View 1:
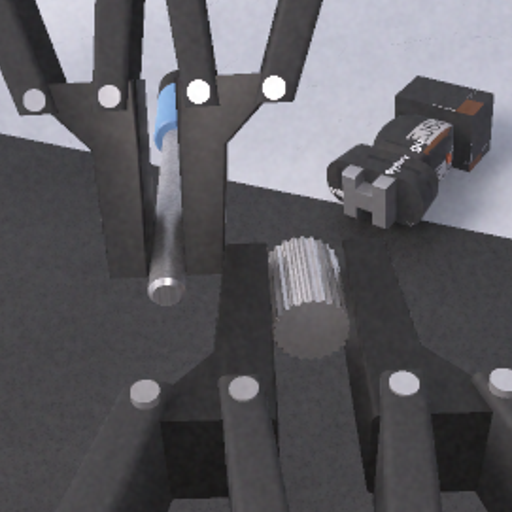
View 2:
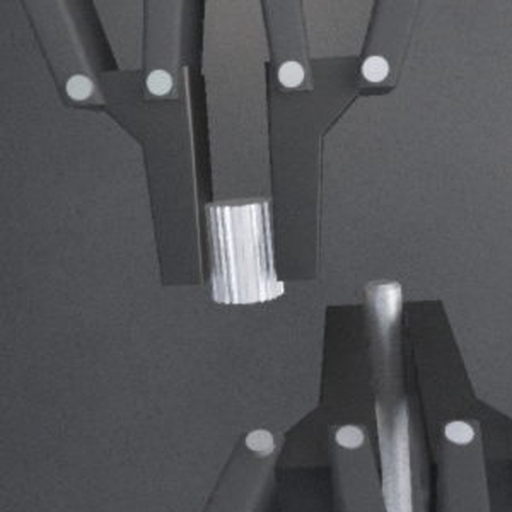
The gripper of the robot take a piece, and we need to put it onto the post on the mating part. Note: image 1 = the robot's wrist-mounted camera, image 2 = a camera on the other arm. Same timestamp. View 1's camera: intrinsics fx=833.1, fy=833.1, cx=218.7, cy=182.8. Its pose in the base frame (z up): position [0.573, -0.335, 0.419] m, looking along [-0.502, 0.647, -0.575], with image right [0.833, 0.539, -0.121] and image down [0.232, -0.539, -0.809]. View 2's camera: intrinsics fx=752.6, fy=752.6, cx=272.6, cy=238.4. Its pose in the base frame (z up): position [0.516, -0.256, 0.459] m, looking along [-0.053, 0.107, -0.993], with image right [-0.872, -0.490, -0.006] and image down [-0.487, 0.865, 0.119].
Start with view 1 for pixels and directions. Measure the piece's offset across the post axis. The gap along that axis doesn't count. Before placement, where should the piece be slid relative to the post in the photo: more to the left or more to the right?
It should be slid more to the left.

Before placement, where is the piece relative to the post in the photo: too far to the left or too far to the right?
It's too far to the right.

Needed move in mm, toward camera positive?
-7.3 mm

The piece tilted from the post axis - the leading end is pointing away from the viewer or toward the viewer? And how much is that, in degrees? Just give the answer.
away, 2°
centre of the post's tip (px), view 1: [166, 295]
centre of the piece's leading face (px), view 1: [301, 265]
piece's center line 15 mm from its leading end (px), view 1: [309, 315]
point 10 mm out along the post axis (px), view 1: [164, 329]
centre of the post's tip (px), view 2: [381, 282]
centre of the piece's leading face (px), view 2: [247, 294]
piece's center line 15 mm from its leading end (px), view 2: [240, 222]
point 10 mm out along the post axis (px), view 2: [379, 235]
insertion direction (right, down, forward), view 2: [0.07, 0.99, 0.14]
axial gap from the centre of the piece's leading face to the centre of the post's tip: 0.4 mm
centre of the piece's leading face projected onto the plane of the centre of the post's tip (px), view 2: [248, 296]
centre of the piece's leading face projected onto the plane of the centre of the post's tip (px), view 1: [300, 264]

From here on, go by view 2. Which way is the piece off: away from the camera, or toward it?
toward

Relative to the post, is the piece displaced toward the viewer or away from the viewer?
Toward the viewer
